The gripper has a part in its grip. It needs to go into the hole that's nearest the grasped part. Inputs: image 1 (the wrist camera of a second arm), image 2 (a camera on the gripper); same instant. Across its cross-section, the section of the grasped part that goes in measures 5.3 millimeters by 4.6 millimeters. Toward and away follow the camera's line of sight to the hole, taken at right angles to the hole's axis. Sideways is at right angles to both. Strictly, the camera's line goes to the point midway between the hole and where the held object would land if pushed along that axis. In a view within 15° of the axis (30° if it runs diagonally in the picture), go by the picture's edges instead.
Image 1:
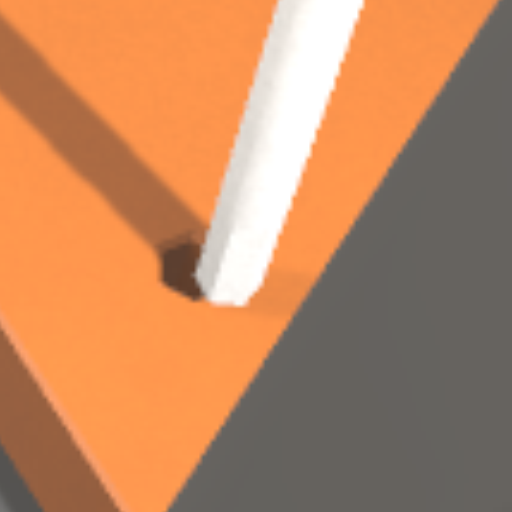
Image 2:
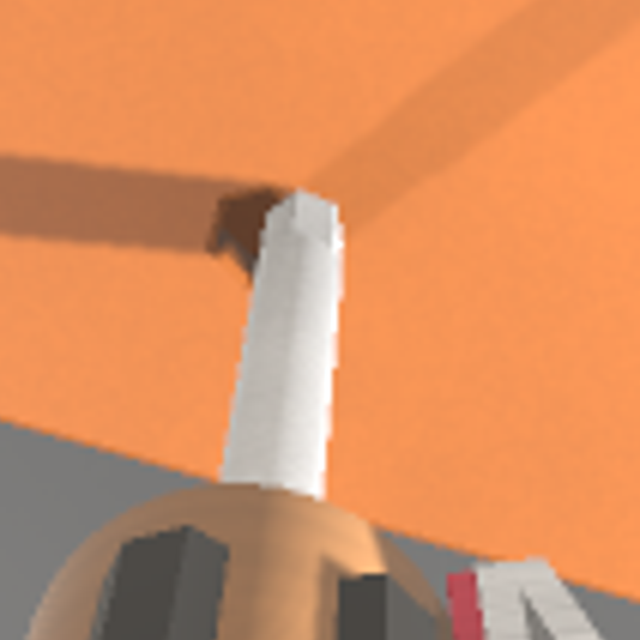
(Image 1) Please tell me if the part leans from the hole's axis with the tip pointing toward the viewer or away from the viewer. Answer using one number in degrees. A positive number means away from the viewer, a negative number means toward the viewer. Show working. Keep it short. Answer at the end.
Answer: If it were straight, the part would be seen about 40° from end-on
It's seen about 37° from end-on
Its rear end leans 40 - 37 = 3° toward the viewer, so its tip points away from the viewer
Answer: 3

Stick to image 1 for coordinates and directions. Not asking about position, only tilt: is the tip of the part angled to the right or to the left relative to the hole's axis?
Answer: Right
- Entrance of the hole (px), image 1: (194, 265)
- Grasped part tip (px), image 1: (227, 282)
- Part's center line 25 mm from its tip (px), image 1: (299, 62)
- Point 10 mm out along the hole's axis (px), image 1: (226, 181)
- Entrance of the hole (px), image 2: (259, 234)
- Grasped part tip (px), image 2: (304, 227)
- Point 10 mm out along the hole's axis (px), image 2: (253, 271)
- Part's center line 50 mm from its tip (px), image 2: (265, 524)
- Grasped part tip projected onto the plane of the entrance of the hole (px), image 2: (305, 226)
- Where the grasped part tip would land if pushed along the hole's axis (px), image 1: (226, 284)
